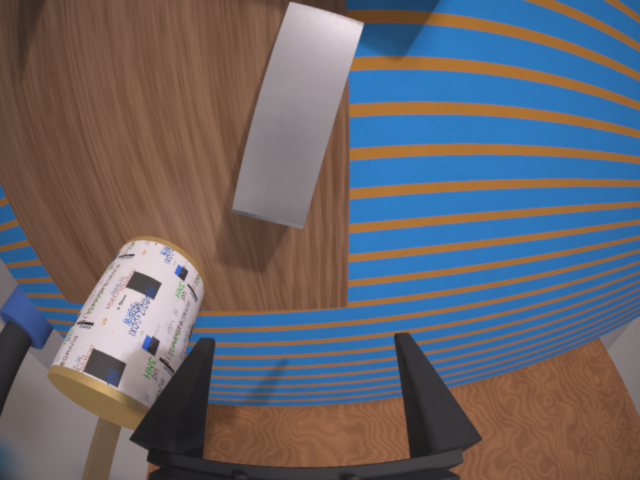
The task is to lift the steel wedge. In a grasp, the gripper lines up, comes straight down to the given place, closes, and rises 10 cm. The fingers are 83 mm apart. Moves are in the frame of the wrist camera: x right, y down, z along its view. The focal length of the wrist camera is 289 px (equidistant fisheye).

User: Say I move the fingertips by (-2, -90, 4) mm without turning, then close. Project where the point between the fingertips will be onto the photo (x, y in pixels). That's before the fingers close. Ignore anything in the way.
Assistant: (298, 142)

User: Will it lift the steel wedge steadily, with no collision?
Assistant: Yes.
